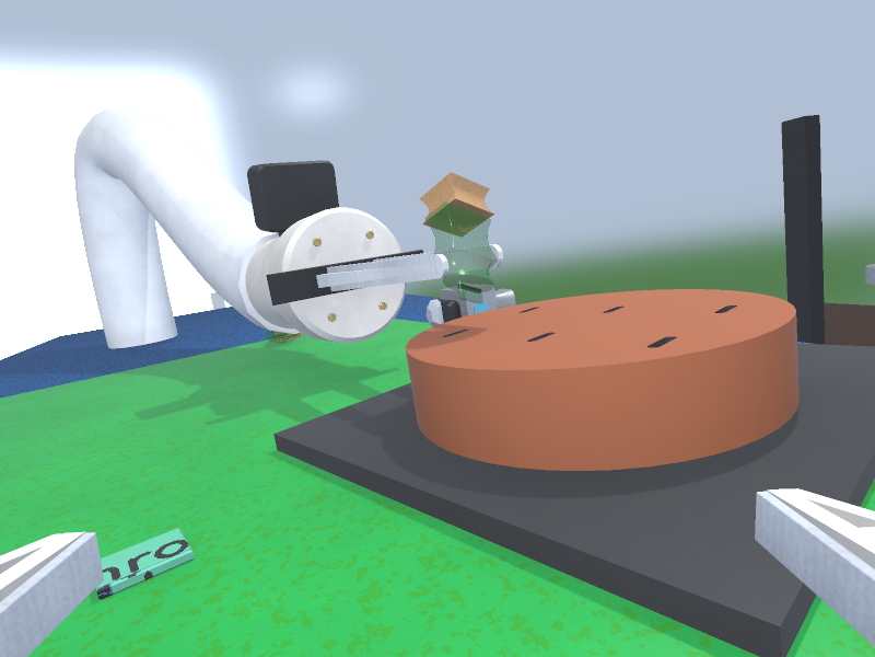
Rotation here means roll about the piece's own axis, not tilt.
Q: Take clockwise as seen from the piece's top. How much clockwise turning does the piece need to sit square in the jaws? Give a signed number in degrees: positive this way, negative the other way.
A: 13.5
